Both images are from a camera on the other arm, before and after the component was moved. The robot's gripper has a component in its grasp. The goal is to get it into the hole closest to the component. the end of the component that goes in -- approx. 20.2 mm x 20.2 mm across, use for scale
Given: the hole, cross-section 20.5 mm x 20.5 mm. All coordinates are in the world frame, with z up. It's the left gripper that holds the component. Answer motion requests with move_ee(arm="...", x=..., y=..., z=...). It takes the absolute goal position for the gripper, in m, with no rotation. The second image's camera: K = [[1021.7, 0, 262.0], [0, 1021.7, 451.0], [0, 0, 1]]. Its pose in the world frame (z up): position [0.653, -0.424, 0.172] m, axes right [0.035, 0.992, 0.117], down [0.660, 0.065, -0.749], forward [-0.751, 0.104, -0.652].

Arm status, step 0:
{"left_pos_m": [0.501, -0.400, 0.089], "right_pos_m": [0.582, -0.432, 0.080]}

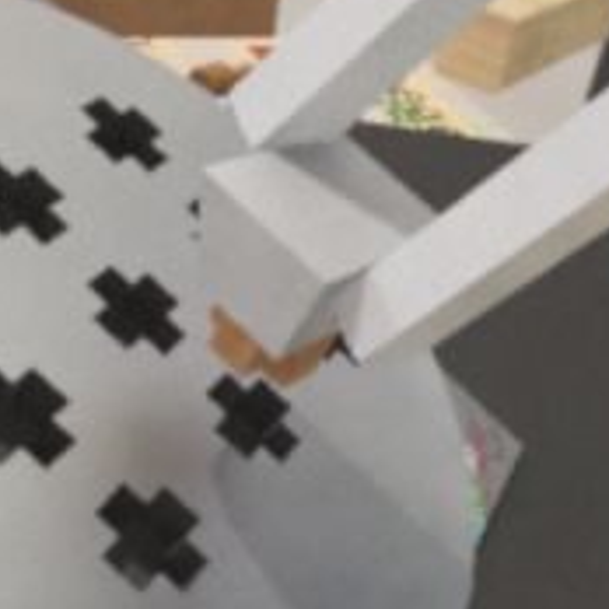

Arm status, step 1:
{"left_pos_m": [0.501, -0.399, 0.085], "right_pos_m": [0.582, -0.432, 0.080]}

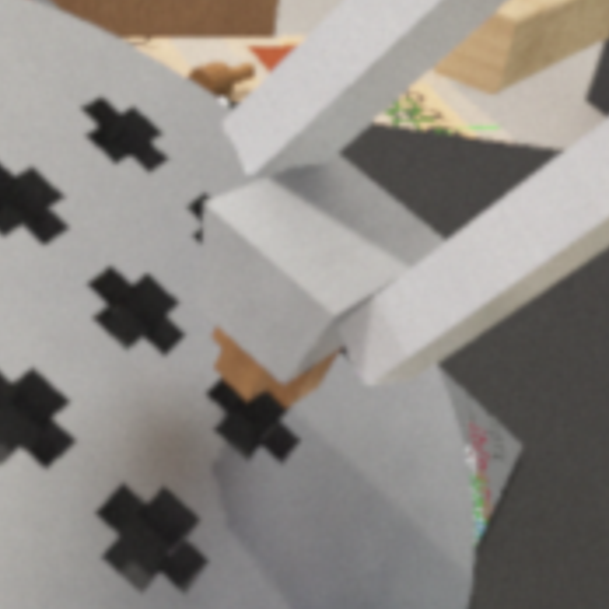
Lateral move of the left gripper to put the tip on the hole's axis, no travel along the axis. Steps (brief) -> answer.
Now at [0.501, -0.399, 0.085]
Move by [0.001, 0.005, -0.003]
x: 0.501 + 0.001 = 0.502
y: -0.399 + 0.005 = -0.394
z: 0.085 - 0.003 = 0.082
Final answer: move_ee(arm="left", x=0.502, y=-0.394, z=0.082)
